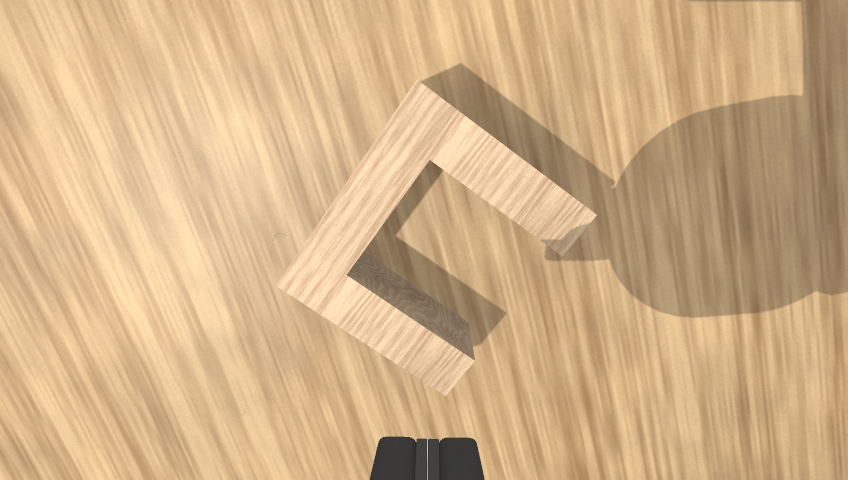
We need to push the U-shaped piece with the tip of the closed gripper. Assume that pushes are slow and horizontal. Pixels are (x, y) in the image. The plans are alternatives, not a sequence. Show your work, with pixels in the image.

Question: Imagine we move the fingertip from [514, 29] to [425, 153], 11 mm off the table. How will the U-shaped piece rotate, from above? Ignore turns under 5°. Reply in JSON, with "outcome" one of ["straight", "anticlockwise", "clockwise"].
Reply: Center of mass: [417, 227]
Looking along the push, its line passes 13 mm right of the center of mass.
Pushing on the right turns it counterclockwise.
Answer: {"outcome": "anticlockwise"}

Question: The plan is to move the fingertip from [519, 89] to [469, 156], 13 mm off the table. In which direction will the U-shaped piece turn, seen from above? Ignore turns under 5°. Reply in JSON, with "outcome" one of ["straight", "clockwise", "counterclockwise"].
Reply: Center of mass: [417, 227]
The line of the push goes through the center of mass.
That leaves almost no lever to turn it.
Answer: {"outcome": "straight"}

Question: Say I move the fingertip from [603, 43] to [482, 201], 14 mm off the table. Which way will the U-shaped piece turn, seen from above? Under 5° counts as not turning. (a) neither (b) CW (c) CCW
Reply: Center of mass: [417, 227]
Looking along the push, its line passes 14 mm left of the center of mass.
Pushing on the left turns it clockwise.
Answer: b

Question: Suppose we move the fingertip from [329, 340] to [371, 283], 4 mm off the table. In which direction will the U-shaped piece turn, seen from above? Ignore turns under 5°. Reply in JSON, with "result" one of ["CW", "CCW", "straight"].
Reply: Center of mass: [417, 227]
The line of the push goes through the center of mass.
That leaves almost no lever to turn it.
Answer: {"result": "straight"}

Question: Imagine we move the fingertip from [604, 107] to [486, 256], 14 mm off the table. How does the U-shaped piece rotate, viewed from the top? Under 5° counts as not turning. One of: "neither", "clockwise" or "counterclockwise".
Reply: Center of mass: [417, 227]
Looking along the push, its line passes 28 mm left of the center of mass.
Pushing on the left turns it clockwise.
Answer: clockwise
